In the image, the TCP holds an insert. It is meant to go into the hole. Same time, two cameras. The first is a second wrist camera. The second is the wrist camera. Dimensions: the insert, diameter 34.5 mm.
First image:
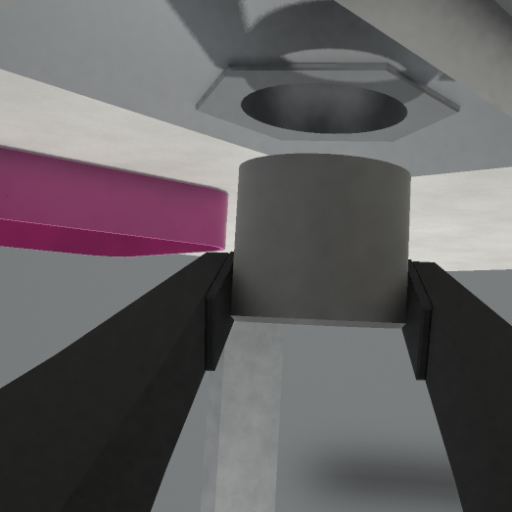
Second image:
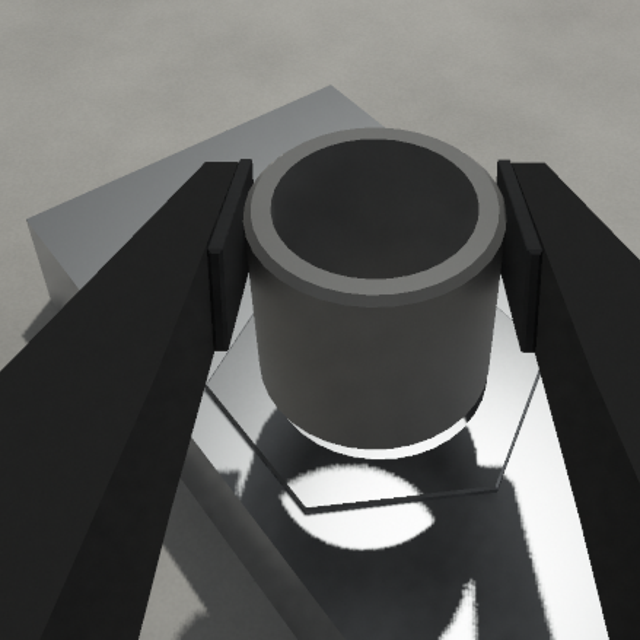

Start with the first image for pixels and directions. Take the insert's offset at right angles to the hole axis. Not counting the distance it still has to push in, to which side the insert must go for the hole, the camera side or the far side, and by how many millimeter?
To the far side, 10 mm.
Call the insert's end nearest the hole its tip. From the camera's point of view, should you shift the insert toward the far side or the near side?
The far side
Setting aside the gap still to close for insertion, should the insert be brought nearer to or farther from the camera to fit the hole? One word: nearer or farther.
farther
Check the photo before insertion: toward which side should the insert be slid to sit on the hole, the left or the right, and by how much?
The left, 1 mm
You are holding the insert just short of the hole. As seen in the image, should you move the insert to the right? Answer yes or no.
No
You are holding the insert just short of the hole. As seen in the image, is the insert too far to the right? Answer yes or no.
Yes
